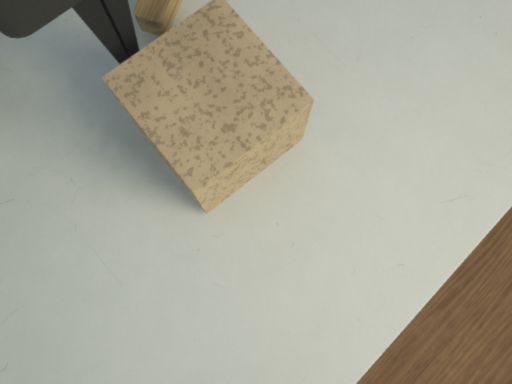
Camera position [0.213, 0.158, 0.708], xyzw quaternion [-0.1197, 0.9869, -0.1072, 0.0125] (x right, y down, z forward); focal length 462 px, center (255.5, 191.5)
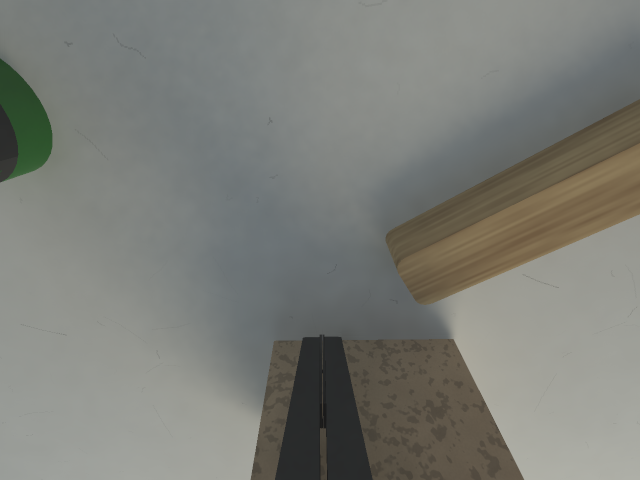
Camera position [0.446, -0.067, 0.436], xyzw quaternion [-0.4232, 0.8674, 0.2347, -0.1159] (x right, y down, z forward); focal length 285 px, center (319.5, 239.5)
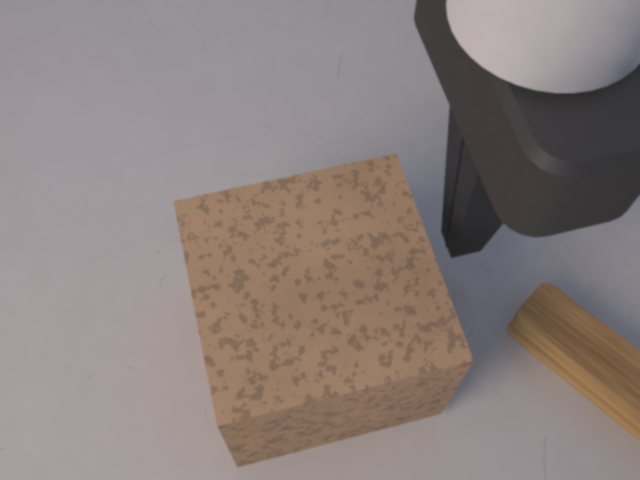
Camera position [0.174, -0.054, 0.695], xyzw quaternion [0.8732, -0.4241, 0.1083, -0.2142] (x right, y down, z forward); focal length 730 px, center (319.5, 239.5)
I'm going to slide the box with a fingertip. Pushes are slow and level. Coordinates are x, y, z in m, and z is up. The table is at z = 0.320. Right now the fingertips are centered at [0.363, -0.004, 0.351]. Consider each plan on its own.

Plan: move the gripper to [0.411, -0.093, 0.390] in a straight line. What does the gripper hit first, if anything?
Nothing

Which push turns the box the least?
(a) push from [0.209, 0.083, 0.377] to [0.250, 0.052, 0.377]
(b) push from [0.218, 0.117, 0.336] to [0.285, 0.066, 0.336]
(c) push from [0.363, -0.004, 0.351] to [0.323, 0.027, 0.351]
(a)
